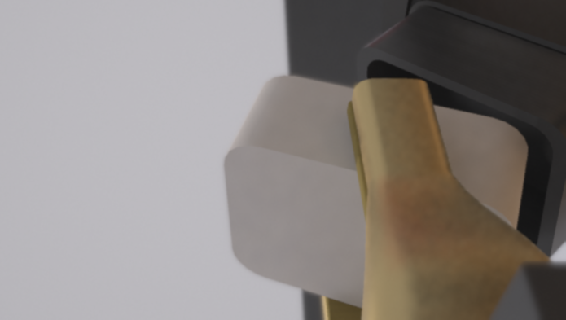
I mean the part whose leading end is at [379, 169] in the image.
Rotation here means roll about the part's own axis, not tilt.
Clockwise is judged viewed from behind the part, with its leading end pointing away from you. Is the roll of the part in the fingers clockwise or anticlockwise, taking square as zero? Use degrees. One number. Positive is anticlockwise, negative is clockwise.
4
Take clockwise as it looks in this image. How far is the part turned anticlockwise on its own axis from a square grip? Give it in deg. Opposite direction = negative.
4
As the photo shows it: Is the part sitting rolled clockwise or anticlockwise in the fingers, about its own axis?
Anticlockwise
